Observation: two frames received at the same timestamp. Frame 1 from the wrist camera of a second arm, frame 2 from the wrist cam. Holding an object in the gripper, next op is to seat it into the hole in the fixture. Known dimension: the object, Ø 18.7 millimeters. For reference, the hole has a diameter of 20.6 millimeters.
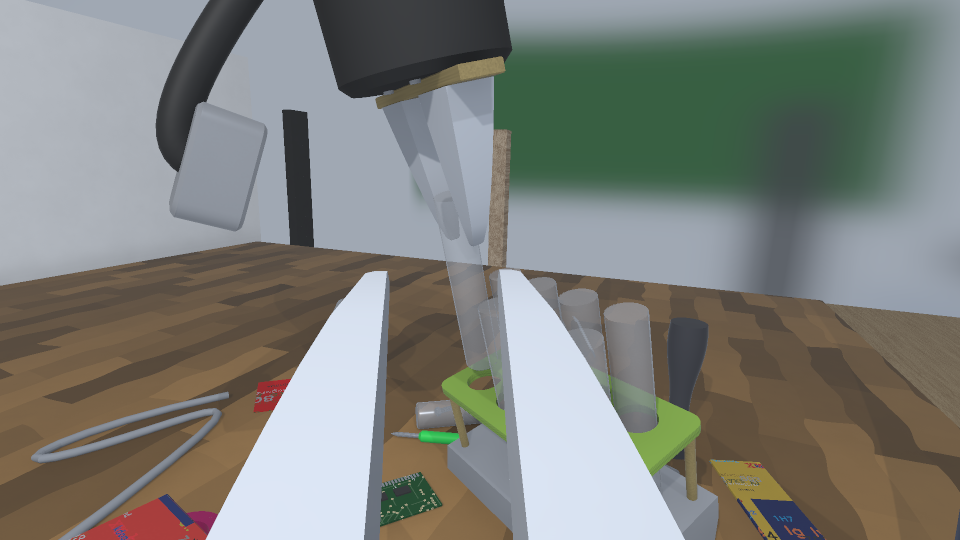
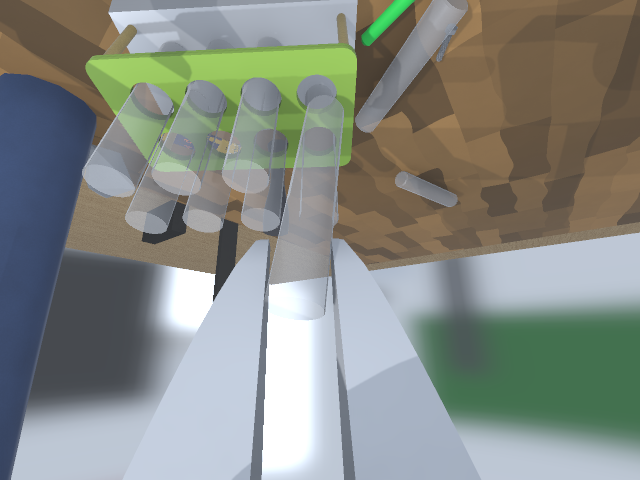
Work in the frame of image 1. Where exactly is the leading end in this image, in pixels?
(482, 361)

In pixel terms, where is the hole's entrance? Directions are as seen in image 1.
(484, 379)

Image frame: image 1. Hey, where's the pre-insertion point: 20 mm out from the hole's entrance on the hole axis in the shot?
(477, 350)

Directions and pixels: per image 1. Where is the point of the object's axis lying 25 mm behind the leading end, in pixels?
(475, 326)

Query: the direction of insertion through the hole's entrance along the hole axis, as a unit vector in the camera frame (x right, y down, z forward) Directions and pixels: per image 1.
[0.20, 0.91, 0.36]

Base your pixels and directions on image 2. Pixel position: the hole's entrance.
(316, 95)

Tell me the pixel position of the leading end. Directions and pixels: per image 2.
(325, 112)

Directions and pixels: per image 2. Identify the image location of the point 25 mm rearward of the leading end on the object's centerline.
(320, 144)

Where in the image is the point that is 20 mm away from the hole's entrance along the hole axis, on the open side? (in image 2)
(316, 119)

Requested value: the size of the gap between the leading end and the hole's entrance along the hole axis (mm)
9

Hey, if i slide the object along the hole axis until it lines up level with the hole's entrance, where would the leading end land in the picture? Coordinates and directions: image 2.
(325, 102)

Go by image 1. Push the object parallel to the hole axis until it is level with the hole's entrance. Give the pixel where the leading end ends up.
(485, 374)

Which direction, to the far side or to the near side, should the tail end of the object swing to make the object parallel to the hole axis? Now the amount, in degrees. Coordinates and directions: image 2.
1.2° to the far side

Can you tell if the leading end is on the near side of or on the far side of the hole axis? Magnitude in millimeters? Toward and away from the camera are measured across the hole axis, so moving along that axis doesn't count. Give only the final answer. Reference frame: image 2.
4 mm to the far side

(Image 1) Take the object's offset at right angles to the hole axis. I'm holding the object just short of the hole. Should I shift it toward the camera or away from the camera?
I should shift it toward the camera.
